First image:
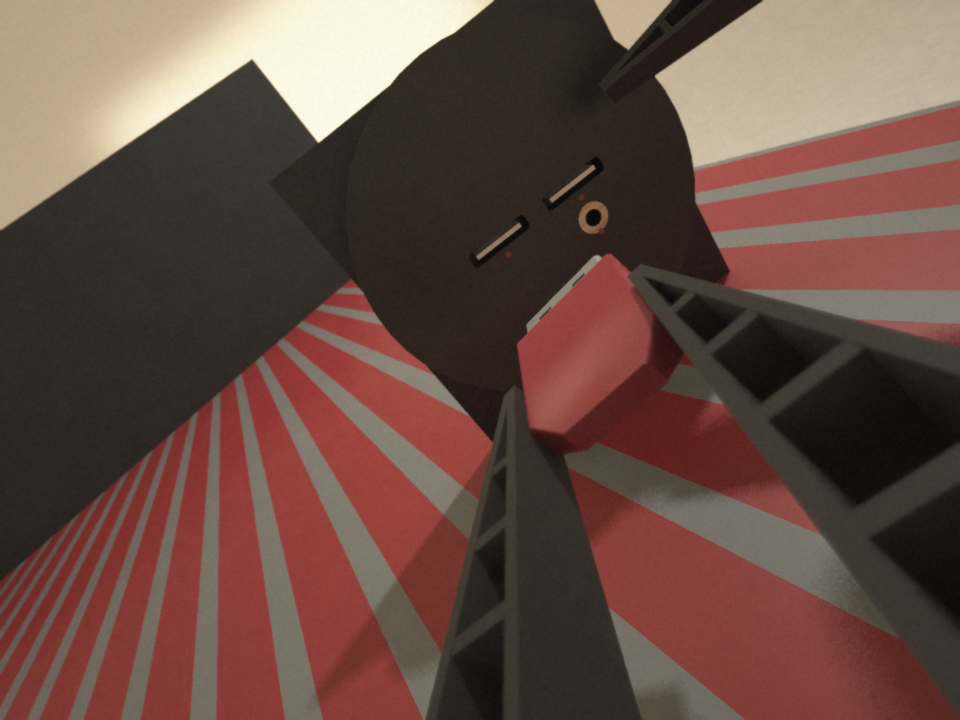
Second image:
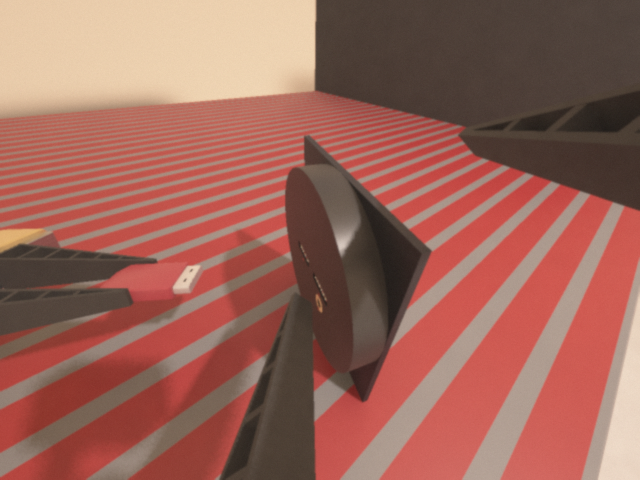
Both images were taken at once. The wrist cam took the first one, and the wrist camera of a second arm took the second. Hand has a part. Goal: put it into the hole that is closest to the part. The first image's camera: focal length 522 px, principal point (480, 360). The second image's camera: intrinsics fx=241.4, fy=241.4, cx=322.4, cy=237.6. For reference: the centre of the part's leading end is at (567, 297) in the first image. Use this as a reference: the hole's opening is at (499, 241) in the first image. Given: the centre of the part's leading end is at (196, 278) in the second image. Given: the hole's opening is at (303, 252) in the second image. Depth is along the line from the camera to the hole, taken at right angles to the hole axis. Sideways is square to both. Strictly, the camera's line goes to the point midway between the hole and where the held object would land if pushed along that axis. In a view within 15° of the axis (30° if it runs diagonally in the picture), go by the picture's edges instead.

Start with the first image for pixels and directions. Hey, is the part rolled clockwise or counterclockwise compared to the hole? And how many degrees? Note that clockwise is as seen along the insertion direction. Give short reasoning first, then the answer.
Across its tip, its midline runs from (532, 332) to (604, 260)
Matched to the hole, that would run from (524, 324) to (611, 269)
So it's rolled about 14° counterclockwise
Answer: 14° counterclockwise
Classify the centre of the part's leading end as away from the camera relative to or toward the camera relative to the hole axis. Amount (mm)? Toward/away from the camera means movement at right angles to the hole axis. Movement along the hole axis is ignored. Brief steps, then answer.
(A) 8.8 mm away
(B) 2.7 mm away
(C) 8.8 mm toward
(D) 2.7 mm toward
The first image: tip at (567, 297), hole at (499, 241)
The second image: tip at (196, 278), hole at (303, 252)
Let g be the gap along the axis, d the offset away from the first image's camera, and s the offset downward in the first image
s ≈ 4.0 mm
In the first image it looks 20.5 mm out along the axis: 0.26 g + 0.96 d - 0.04 s = 20.5
In the second image it looks 69.0 mm out along the axis: 0.98 g + 0.07 d + 0.19 s = 69.0
Solving: g = 69.4 mm, d = 2.7 mm
Answer: B
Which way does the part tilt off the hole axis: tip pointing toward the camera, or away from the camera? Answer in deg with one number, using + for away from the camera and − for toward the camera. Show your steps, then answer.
Tip at (567, 297)
30 mm back along its center line: (590, 353)
If it were straight, that would be at (623, 333)
The difference has a component of 14.9 px toward the camera
At about 4.67 px/mm, that's 14.9 / 4.67 = 3.2 mm
Its tail end leans asin(3.2 / 30) = 6° that way, so its tip points away from the camera
Answer: 6
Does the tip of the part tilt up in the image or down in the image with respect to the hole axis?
up
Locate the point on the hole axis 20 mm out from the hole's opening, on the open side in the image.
(513, 249)
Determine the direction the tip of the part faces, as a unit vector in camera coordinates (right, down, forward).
[0.00, -0.46, 0.89]
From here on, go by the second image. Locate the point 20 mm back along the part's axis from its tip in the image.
(162, 280)
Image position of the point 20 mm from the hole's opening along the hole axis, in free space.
(274, 259)
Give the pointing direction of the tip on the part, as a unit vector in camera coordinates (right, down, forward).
[0.99, -0.04, 0.13]
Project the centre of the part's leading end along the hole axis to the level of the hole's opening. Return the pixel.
(302, 254)
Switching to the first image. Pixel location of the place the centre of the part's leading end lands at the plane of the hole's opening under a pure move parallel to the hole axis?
(499, 254)
